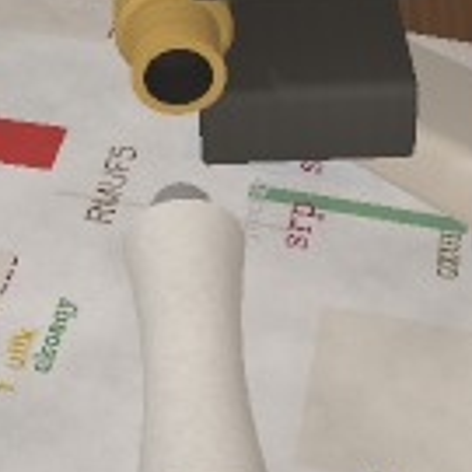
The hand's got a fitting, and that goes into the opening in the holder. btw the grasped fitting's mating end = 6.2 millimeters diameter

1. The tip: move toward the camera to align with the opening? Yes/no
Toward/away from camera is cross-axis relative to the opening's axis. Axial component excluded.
yes
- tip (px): (180, 203)
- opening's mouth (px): (178, 77)
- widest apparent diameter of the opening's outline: 69 px
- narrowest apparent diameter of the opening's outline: 55 px
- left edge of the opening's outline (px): (144, 80)
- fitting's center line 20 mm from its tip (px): (191, 345)
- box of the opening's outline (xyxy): [144, 49, 212, 104]
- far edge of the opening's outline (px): (181, 104)
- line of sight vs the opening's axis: 36°
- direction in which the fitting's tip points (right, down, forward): [-0.03, -0.72, 0.70]
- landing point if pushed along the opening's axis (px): (175, 143)
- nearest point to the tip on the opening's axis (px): (184, 136)
